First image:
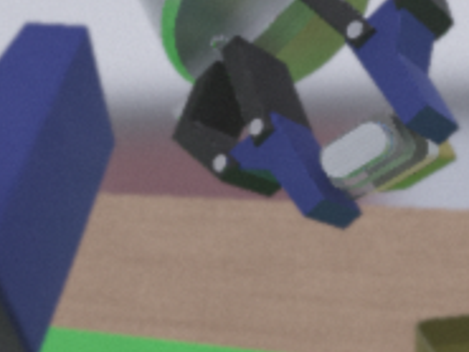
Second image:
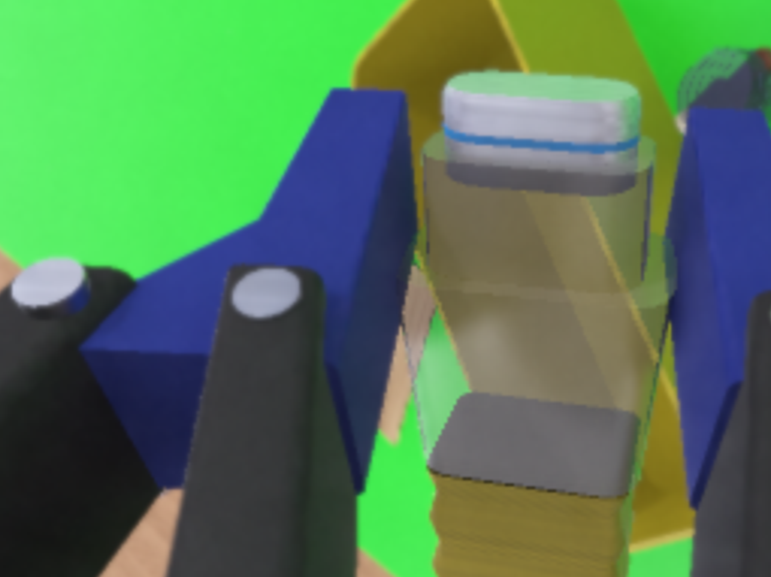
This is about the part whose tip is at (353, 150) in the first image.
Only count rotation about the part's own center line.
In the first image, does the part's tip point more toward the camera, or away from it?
Toward
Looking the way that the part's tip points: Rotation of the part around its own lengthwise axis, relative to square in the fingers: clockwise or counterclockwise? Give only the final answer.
Counterclockwise
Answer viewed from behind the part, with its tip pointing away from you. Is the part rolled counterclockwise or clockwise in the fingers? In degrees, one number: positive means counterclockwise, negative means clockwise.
10
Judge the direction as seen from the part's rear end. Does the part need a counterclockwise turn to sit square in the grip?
No
